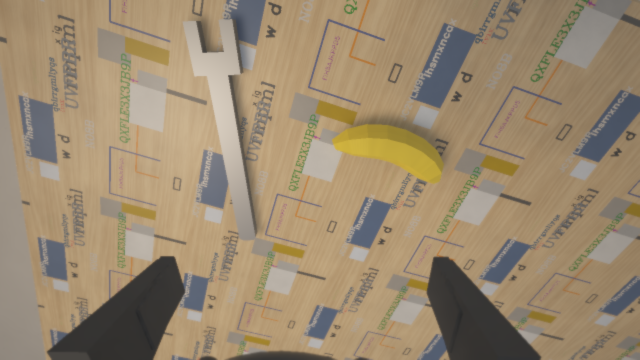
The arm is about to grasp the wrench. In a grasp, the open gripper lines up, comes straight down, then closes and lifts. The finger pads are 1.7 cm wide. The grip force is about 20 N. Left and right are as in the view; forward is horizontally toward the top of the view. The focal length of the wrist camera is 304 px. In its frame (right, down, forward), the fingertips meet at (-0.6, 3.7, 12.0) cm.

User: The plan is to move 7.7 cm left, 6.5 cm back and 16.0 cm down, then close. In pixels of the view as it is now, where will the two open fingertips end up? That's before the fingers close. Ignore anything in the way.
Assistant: (187, 202) and (287, 202)

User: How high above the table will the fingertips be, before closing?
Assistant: 1.4 cm

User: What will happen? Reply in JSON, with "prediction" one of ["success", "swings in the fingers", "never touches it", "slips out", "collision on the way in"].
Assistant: {"prediction": "never touches it"}

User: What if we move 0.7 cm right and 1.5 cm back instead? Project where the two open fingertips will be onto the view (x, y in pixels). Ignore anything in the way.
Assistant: (203, 300) and (439, 302)
